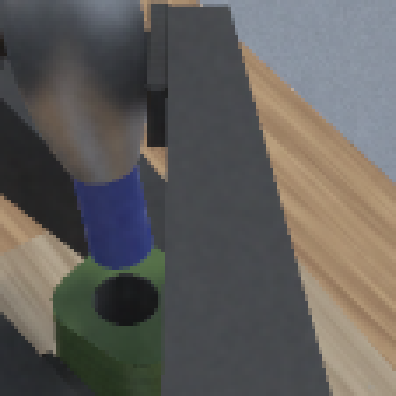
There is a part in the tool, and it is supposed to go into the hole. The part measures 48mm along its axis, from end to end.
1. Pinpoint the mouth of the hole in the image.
[126, 299]
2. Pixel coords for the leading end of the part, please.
[121, 248]
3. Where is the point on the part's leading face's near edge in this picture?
[121, 269]
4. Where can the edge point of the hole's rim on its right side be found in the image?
[158, 298]
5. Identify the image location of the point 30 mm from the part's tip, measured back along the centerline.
[74, 31]
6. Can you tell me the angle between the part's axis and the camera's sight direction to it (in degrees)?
50°
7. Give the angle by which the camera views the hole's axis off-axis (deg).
40°
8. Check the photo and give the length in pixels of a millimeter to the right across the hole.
8.2
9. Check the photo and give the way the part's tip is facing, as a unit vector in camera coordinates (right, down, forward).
[0.15, 0.82, 0.55]
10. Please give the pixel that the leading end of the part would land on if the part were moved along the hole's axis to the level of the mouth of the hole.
[124, 309]
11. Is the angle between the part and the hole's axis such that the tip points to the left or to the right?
right
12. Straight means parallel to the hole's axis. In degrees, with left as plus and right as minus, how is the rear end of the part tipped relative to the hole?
+8°
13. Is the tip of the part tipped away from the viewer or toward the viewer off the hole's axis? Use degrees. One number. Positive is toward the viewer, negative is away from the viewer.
8
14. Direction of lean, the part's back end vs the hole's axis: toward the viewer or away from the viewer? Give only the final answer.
away
